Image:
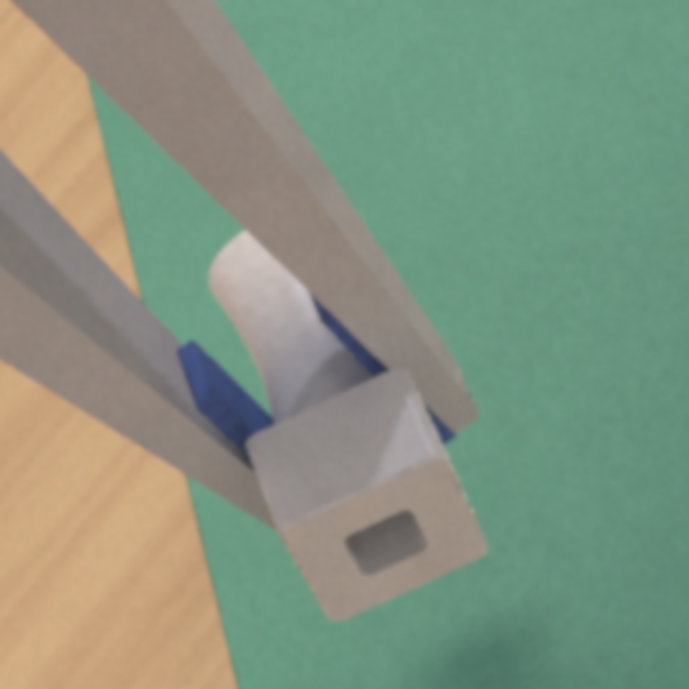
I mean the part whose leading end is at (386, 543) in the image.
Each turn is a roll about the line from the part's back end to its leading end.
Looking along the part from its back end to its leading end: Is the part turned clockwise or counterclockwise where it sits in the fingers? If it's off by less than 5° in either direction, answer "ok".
Counterclockwise

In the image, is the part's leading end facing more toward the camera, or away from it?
Toward
